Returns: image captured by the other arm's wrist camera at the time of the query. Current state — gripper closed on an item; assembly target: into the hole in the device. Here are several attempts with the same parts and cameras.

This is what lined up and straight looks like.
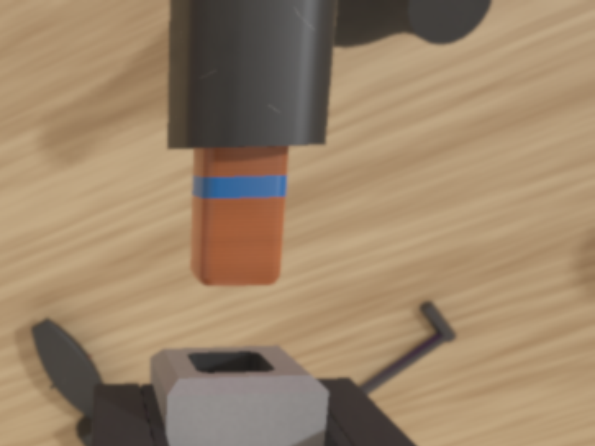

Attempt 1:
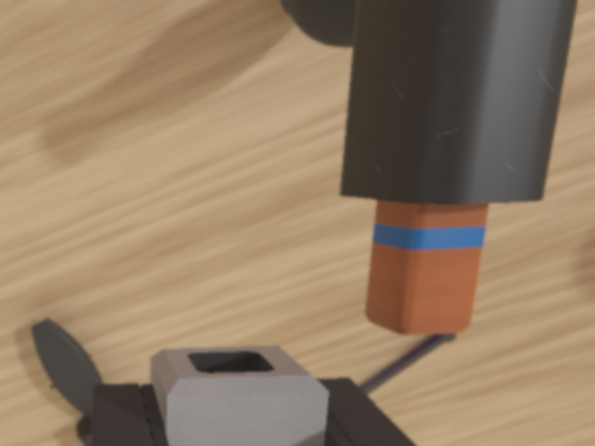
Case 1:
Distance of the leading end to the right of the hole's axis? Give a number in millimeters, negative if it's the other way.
23.1
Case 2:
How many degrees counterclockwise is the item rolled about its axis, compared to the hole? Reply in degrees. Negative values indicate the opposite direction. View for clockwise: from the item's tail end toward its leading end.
7
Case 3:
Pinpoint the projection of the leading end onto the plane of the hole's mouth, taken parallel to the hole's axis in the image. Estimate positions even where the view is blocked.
(410, 359)

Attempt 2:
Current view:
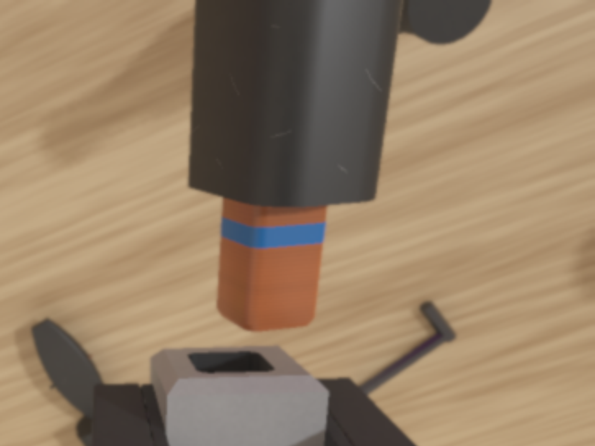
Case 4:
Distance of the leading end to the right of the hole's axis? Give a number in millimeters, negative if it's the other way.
4.2
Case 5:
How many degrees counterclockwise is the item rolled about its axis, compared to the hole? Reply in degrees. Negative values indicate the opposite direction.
15
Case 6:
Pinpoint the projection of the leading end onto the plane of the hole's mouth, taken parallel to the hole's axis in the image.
(261, 362)
